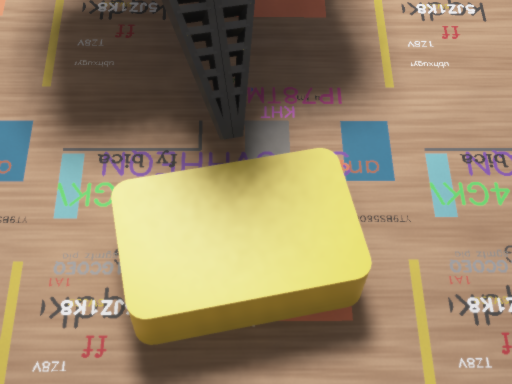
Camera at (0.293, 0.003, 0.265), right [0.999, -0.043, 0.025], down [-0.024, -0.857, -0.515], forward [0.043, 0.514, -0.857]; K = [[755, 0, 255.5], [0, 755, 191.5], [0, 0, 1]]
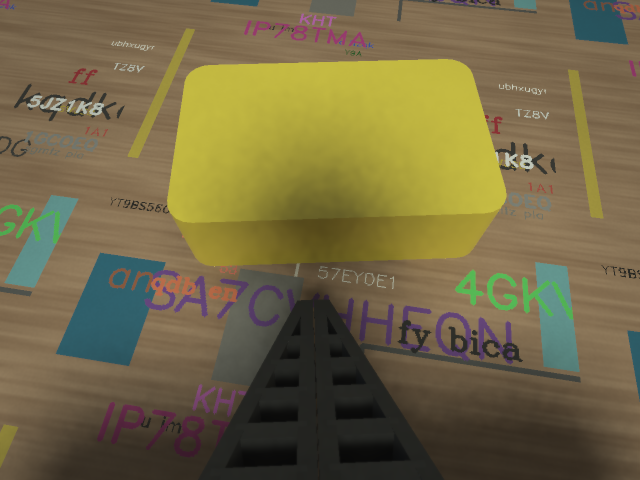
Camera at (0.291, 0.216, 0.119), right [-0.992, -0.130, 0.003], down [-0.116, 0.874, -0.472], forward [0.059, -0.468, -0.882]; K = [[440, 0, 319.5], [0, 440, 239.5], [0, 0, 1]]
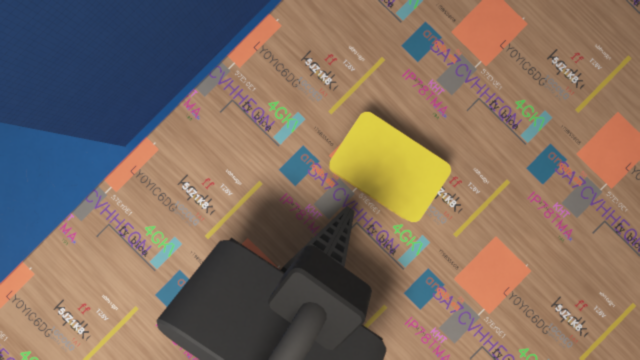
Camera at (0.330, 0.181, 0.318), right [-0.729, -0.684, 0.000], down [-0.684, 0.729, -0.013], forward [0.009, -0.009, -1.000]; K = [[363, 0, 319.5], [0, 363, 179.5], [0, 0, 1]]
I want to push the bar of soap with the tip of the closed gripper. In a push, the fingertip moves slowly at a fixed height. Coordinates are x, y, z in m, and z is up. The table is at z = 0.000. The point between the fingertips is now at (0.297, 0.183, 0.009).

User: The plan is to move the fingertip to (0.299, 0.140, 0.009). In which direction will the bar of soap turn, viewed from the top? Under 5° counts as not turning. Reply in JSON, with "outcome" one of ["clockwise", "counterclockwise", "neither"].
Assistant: {"outcome": "neither"}

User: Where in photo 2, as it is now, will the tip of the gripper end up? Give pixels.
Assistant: (328, 188)

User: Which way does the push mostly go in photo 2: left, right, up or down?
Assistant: up
